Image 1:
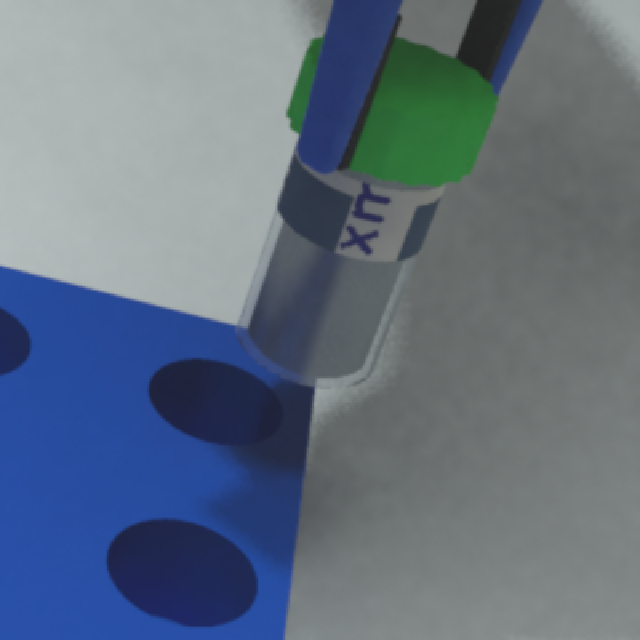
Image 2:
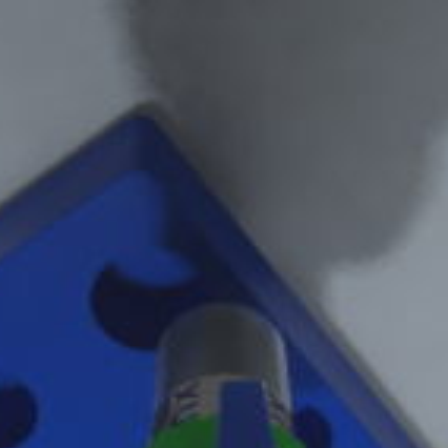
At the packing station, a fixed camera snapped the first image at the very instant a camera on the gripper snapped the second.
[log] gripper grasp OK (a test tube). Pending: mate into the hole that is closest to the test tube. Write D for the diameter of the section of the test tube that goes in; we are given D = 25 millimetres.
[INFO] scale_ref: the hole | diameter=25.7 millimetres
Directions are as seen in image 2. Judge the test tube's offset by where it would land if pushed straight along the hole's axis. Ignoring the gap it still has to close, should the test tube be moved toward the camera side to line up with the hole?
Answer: No
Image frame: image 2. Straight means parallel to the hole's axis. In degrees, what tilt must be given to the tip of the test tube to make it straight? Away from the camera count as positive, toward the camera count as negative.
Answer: -4.3°
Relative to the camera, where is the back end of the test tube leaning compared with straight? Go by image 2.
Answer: Toward the camera
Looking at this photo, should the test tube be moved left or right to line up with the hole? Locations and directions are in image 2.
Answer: It should be moved left.
